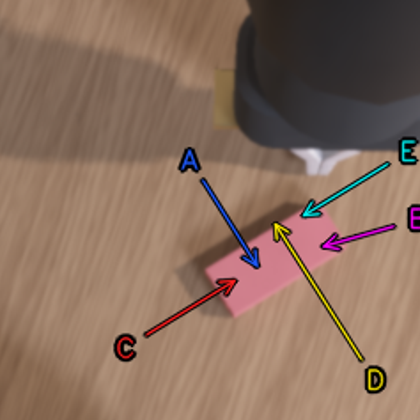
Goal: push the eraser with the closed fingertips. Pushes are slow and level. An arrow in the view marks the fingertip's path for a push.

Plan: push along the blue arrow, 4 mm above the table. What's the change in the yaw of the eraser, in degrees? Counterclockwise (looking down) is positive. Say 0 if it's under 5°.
31

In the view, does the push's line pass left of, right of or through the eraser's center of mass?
Left of it

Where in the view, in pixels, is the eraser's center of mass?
(275, 259)

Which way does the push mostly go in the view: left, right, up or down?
down

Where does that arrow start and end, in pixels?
From (202, 180) to (256, 265)
